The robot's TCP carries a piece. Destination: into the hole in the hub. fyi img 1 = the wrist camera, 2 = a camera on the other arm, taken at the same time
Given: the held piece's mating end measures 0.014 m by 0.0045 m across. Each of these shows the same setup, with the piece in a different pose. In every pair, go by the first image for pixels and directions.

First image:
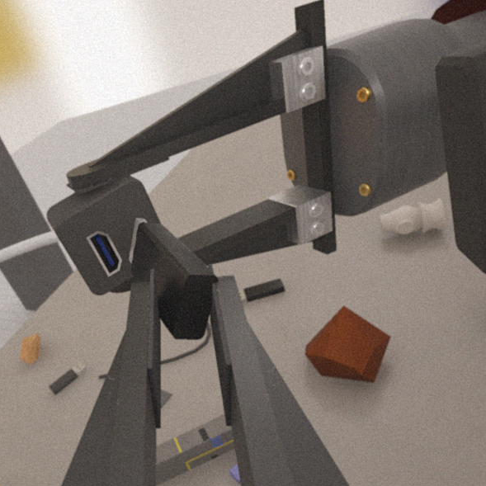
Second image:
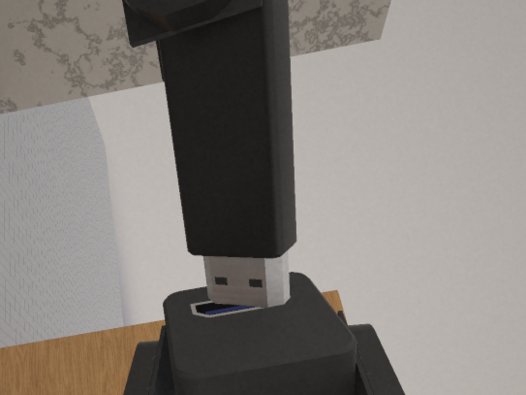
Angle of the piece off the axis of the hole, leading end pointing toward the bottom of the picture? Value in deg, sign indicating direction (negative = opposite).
-1
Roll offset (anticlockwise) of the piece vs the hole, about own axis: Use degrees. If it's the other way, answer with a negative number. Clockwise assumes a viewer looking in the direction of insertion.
-35
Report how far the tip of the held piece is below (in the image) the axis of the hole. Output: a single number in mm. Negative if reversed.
-5.4
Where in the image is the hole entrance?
(106, 252)

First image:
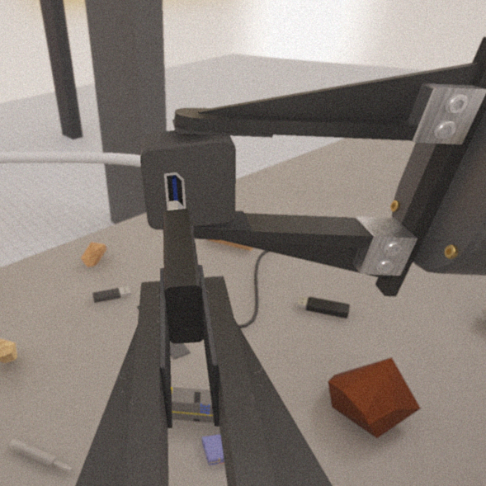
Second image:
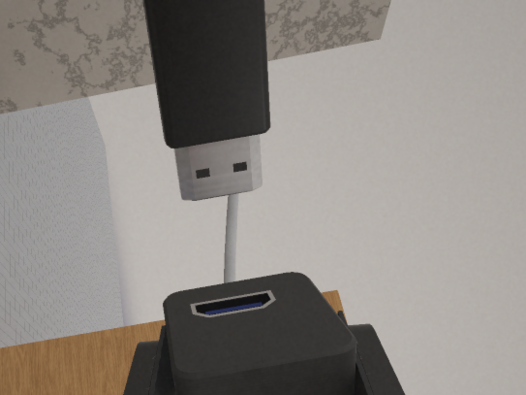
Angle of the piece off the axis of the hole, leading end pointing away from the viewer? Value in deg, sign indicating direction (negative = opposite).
0
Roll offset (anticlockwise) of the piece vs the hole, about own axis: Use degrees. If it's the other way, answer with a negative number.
0
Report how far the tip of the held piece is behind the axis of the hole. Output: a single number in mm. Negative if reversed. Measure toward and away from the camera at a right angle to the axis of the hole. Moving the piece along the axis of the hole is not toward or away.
0.0
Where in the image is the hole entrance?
(175, 194)
